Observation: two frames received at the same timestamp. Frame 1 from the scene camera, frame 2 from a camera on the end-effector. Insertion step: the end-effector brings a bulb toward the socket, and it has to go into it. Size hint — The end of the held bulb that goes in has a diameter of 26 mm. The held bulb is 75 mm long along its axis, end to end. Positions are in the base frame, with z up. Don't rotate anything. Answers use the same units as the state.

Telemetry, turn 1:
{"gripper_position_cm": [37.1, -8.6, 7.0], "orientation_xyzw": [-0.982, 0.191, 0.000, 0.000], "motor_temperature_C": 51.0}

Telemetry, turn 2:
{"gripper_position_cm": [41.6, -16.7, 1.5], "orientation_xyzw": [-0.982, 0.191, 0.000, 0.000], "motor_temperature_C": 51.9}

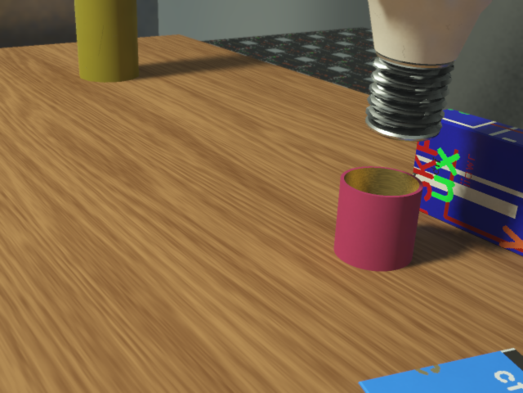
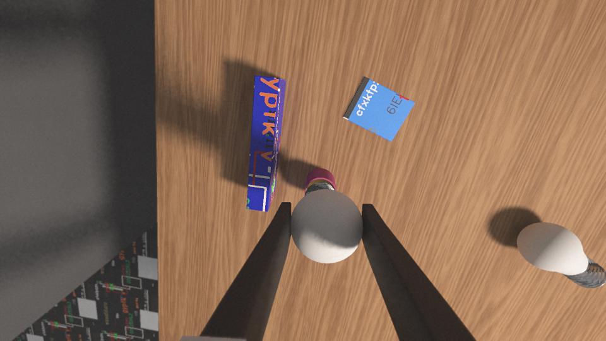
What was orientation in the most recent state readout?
[-0.982, 0.191, 0.000, 0.000]
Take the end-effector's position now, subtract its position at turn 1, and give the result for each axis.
[4.5, -8.1, -5.5]
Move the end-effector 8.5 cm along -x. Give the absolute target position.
[33.1, -16.7, 1.5]
